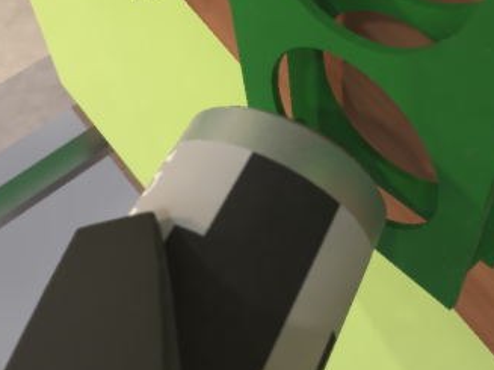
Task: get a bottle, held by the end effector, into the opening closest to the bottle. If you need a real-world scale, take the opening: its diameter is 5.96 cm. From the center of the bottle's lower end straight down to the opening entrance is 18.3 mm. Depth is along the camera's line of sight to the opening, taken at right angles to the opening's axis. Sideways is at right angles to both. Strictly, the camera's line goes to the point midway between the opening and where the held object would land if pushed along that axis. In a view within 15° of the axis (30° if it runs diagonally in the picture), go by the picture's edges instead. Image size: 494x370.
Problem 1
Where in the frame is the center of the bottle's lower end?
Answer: [283, 172]
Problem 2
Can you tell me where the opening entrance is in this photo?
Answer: [344, 141]
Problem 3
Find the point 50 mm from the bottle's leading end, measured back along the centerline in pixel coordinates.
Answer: [193, 341]
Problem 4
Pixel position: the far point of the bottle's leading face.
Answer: [255, 200]
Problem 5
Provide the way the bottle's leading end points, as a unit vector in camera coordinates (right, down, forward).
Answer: [0.49, -0.76, 0.43]
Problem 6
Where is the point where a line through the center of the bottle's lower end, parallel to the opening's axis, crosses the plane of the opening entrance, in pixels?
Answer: [331, 135]
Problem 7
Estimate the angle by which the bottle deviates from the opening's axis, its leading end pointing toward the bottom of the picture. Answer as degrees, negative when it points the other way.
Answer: -21
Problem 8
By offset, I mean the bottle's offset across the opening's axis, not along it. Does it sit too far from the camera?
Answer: Yes.
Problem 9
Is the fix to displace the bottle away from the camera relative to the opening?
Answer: No
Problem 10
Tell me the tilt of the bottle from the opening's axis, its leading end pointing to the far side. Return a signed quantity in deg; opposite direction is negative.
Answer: 7
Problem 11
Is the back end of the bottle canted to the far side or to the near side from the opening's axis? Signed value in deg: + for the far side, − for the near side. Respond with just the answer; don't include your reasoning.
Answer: -7
